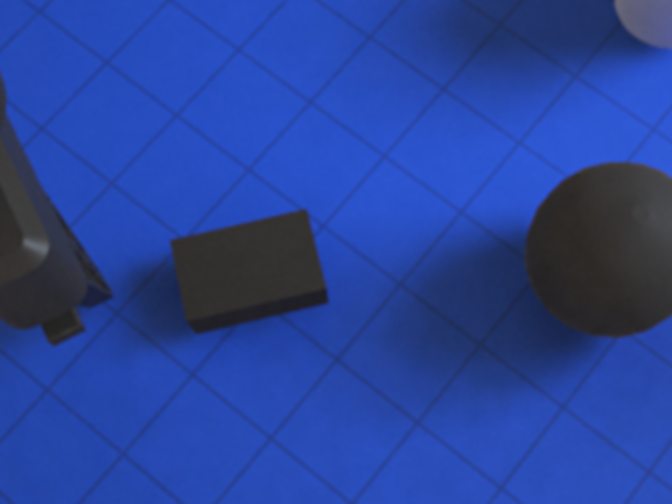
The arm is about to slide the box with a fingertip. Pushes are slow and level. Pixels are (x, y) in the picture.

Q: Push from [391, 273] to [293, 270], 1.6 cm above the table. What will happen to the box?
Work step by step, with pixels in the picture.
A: In the picture, it goes mostly left.
The center of mass is at [250, 272]. Projected to the push's height, it's at [248, 267].
The push's line passes through the center of mass.
Pushing left, through the center of mass, slides it with almost no turn.
Answer: It slides along with almost no turn.
